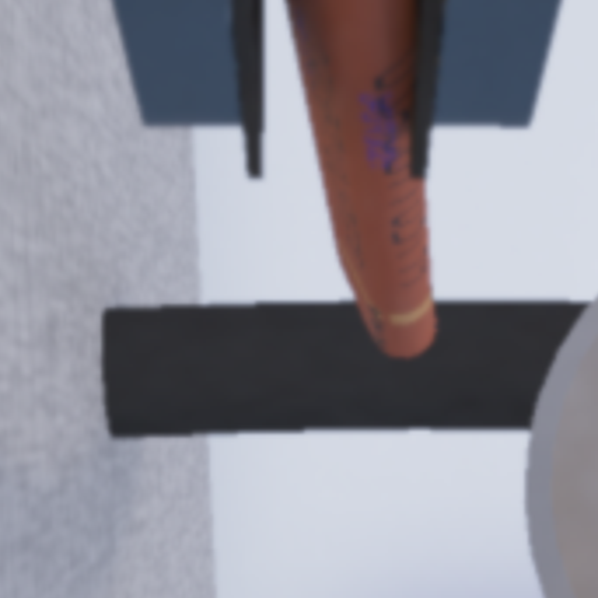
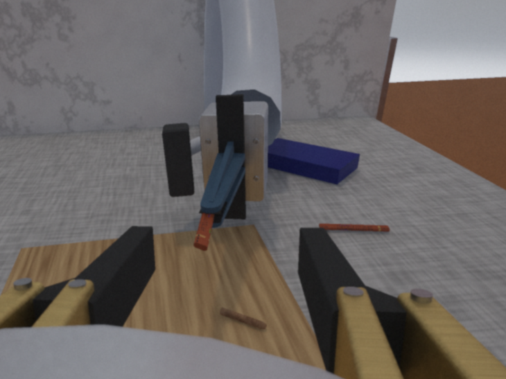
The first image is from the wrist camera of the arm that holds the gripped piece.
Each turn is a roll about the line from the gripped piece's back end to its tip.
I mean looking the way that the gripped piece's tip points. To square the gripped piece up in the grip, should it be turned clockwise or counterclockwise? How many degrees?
24.7° clockwise

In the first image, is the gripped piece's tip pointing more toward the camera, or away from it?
Away

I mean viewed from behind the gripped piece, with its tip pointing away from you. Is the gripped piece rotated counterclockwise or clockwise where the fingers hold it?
Counterclockwise

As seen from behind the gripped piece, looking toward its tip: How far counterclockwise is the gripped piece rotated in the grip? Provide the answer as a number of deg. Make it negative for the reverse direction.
24.7

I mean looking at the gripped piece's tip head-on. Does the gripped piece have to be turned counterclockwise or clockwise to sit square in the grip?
Counterclockwise
